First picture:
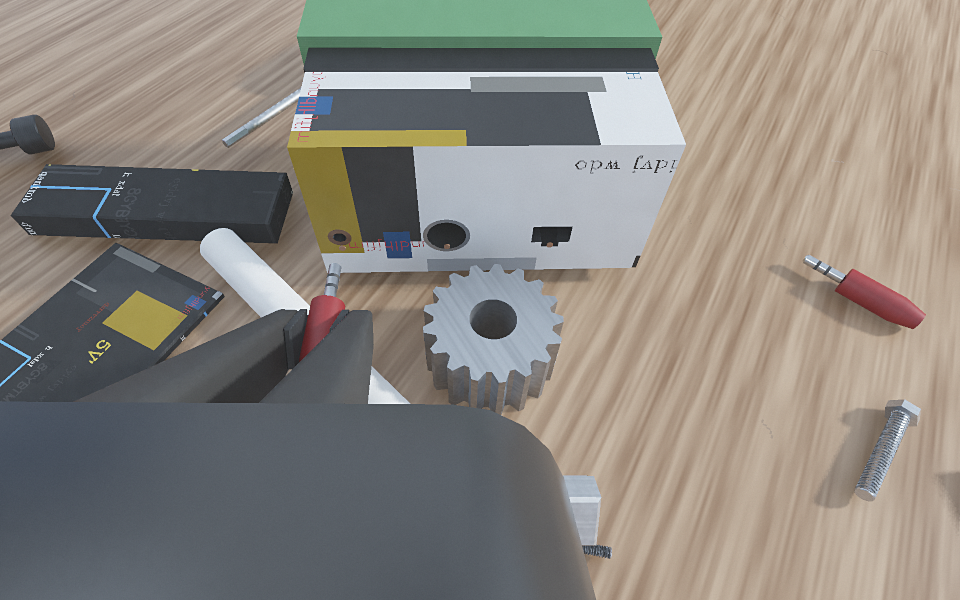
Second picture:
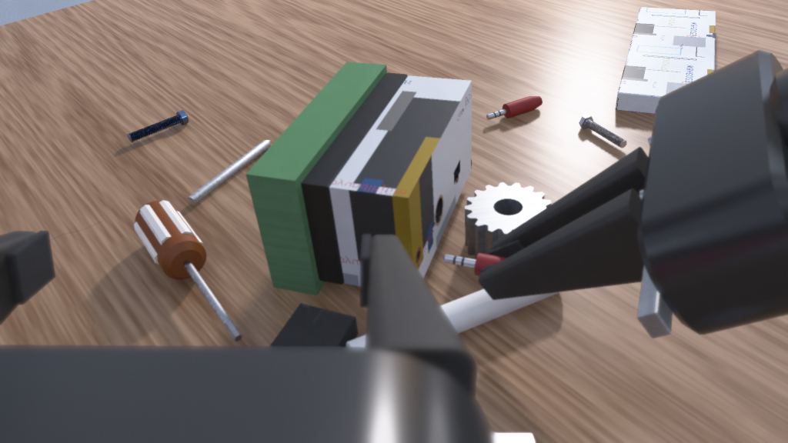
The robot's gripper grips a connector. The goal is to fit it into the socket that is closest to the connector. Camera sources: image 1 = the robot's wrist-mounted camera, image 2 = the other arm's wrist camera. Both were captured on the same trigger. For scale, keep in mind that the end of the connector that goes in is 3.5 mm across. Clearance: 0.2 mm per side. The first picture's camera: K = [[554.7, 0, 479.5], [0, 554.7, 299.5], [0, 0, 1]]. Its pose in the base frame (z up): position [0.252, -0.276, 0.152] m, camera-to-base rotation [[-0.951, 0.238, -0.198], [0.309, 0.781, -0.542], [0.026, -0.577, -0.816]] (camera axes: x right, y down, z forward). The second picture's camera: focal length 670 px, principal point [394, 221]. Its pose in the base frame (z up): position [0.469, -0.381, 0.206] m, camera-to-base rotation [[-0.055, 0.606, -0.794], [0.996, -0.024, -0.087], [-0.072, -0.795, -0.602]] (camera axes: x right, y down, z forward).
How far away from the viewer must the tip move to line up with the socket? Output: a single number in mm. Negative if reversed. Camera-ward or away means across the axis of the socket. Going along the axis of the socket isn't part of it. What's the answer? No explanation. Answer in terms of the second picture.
0.3
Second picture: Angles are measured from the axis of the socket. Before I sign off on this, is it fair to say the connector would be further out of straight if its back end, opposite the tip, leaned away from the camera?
No
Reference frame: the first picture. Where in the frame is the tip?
[335, 265]
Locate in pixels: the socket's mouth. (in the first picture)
[339, 237]
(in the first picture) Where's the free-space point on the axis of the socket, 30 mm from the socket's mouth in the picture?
[328, 320]
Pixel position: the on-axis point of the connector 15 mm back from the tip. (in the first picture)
[327, 307]
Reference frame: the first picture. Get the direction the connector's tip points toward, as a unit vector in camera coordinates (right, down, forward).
[-0.01, -0.82, 0.58]
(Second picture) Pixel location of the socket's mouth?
[418, 254]
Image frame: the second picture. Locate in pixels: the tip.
[444, 258]
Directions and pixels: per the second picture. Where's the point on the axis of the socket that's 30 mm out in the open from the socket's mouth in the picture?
[489, 266]
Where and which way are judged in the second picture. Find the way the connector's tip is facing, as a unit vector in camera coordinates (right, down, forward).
[-0.93, -0.16, 0.32]
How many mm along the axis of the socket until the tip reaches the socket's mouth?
11.3 mm
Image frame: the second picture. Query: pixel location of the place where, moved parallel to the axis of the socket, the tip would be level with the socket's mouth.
[418, 253]
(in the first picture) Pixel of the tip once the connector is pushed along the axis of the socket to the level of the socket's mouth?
[339, 236]
